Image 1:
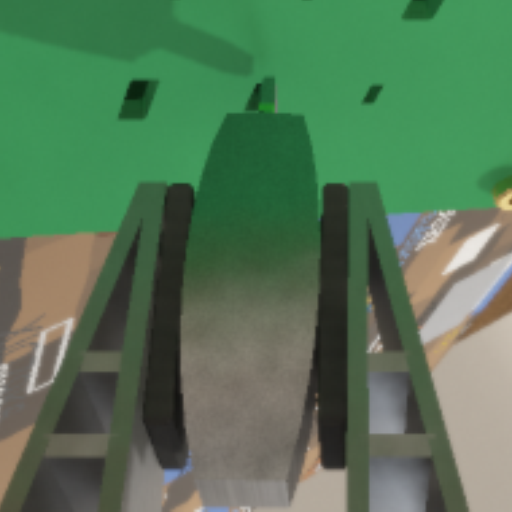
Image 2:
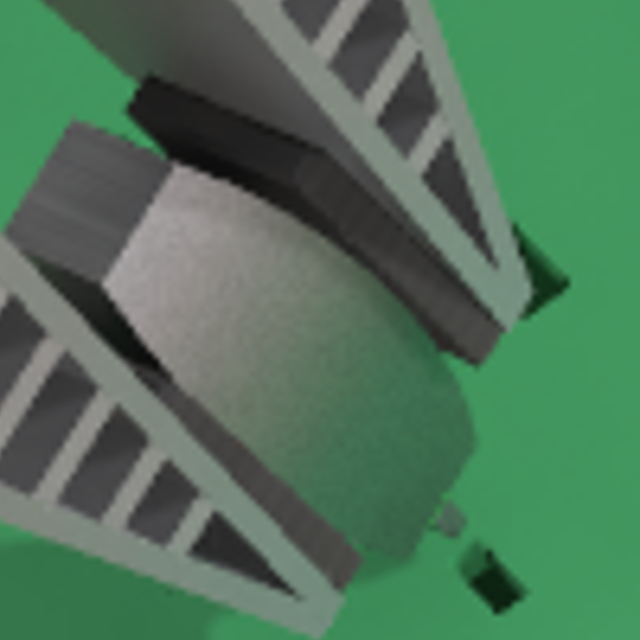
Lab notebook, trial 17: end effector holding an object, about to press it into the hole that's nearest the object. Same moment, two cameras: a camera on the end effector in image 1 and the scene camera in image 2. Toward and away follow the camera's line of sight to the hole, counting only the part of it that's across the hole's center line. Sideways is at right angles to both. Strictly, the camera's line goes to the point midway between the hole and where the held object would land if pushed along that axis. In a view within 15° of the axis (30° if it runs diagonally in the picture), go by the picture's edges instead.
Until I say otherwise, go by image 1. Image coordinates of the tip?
(270, 85)
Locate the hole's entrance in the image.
(259, 97)
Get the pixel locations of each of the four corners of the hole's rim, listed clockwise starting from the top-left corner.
(256, 83), (276, 82), (262, 111), (243, 111)
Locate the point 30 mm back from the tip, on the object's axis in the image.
(248, 409)
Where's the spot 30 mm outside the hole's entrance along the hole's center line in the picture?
(322, 406)
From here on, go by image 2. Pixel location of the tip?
(438, 522)
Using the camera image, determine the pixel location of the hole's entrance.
(488, 576)
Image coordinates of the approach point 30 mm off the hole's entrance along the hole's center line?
(296, 207)
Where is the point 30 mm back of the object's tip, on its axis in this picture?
(152, 260)
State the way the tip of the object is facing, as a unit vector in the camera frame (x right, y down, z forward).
[0.40, 0.38, 0.84]
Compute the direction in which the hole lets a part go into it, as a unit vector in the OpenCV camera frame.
[0.25, 0.56, 0.79]
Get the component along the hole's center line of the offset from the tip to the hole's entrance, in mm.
1.2 mm
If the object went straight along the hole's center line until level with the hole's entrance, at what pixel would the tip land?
(445, 536)
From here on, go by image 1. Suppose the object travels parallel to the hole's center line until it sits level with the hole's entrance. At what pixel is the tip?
(267, 75)
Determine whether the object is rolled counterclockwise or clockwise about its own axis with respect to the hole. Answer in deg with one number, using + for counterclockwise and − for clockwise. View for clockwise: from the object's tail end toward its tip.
19
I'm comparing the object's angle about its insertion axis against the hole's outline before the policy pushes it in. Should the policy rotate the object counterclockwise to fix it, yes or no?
No.
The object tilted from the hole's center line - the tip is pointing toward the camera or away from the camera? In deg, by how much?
Away, 2°
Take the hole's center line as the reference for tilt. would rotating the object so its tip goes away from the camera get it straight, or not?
no
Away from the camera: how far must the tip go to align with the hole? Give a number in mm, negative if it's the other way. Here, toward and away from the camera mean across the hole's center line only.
3.7
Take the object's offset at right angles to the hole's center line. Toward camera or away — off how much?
3.7 mm toward the camera.
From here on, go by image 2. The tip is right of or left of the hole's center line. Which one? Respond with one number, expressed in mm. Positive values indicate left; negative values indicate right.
1.0
